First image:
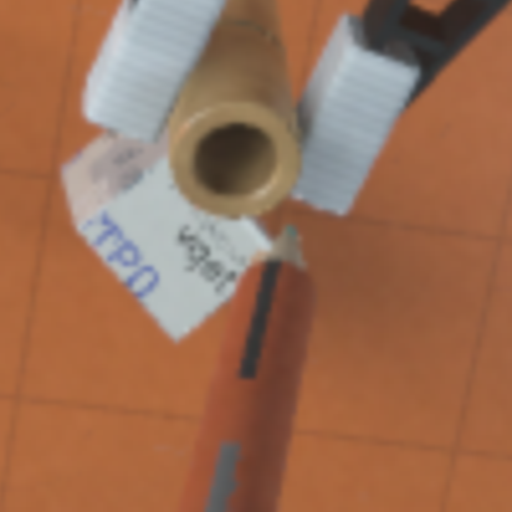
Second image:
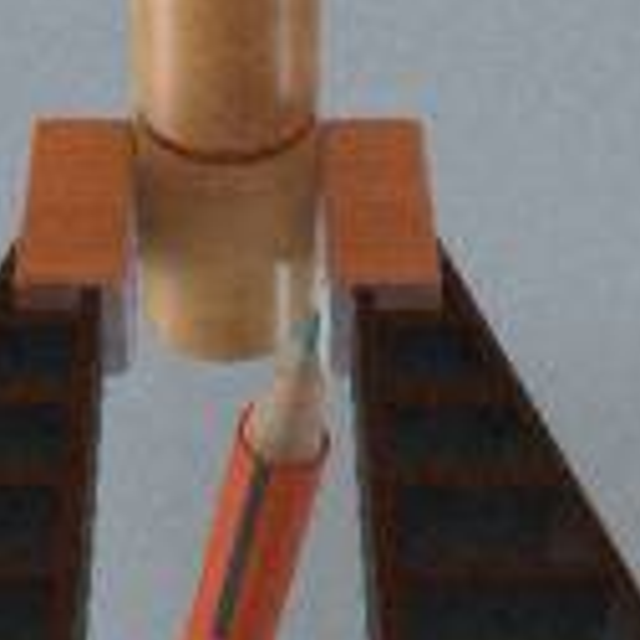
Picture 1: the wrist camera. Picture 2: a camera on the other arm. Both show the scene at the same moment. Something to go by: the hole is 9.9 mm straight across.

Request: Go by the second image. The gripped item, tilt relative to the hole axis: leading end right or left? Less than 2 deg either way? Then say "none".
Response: right
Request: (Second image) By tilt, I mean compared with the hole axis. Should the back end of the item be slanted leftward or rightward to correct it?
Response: It should be slanted rightward.
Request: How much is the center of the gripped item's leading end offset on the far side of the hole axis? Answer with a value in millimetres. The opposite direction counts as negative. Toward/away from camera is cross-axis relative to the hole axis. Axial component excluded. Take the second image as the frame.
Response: 3.7
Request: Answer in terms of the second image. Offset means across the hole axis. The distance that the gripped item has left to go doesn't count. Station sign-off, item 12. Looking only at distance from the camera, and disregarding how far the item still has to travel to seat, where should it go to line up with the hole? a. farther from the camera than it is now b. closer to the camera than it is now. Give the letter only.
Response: b
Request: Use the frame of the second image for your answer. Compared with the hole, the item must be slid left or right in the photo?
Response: Left
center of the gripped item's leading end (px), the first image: (291, 227)
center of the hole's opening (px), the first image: (236, 163)
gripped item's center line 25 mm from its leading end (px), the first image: (267, 333)
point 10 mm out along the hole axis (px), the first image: (240, 204)
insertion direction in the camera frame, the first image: [-0.03, -0.51, 0.86]
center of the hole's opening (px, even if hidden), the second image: (227, 303)
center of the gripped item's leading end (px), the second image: (318, 309)
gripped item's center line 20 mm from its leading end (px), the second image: (277, 459)
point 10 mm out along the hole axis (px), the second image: (227, 385)
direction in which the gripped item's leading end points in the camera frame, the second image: [0.17, -0.84, -0.52]
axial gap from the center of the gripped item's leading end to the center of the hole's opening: 4.0 mm
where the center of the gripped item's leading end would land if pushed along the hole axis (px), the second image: (318, 276)
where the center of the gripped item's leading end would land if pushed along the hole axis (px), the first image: (288, 211)
